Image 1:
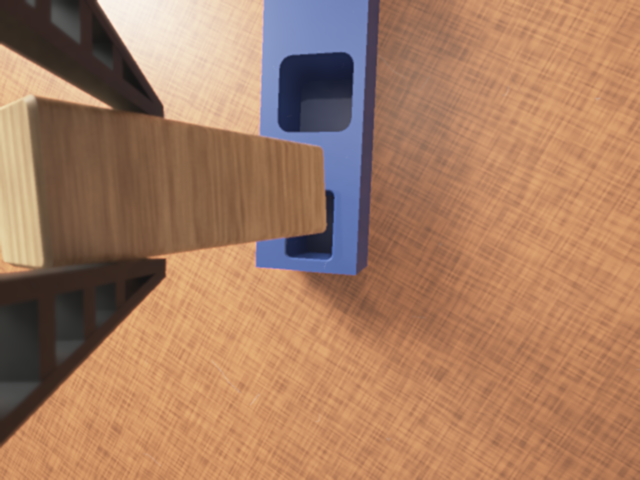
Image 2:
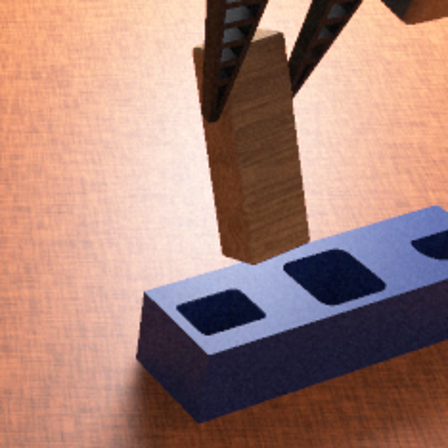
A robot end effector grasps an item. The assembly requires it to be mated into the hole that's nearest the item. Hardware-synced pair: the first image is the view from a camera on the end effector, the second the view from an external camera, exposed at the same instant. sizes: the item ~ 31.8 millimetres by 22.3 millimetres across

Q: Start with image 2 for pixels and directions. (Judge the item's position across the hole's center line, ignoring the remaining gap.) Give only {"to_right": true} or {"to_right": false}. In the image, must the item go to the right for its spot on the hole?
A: {"to_right": false}

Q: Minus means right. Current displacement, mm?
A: -14.4 mm

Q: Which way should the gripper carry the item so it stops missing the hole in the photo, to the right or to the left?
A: It should carry it to the left.

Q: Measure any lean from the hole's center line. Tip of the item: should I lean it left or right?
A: Left.

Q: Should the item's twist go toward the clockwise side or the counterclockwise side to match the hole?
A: clockwise

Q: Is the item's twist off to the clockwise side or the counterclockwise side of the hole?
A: counterclockwise

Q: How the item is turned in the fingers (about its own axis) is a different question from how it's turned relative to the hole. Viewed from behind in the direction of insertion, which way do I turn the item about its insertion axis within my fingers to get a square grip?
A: Anticlockwise

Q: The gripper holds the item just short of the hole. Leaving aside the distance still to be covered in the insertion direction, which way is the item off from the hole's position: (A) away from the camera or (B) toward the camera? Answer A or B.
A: A

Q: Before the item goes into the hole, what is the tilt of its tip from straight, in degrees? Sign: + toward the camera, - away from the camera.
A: +12°

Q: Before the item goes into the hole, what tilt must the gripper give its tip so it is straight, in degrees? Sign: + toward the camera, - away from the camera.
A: -12°

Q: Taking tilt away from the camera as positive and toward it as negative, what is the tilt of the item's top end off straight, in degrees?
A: +12°
